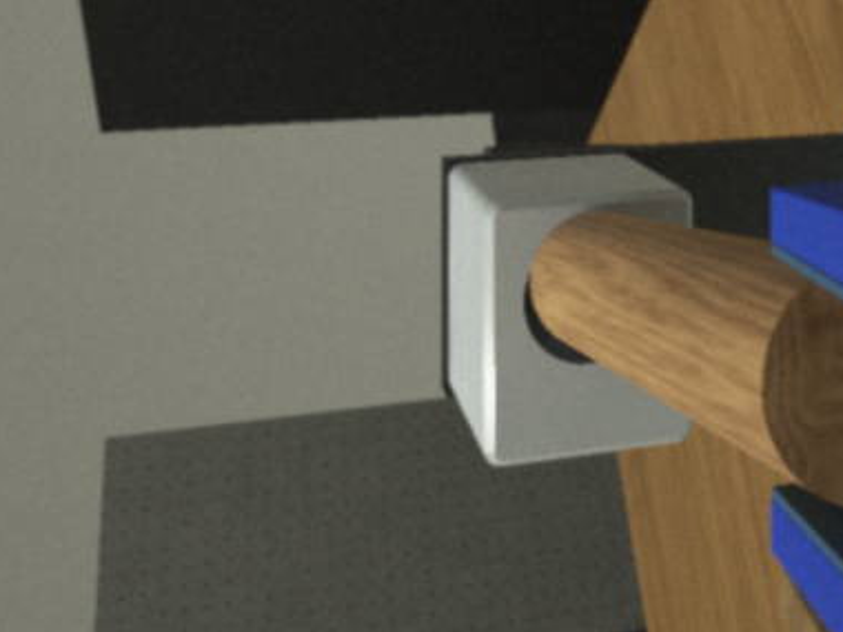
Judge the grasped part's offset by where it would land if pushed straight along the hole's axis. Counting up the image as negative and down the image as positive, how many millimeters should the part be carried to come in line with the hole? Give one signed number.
+3.8 mm
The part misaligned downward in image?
No
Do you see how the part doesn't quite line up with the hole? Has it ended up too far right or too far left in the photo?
It's ended up too far right.
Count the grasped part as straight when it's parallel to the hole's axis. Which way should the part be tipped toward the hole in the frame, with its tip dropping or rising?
rising
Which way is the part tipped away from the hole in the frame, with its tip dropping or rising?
dropping
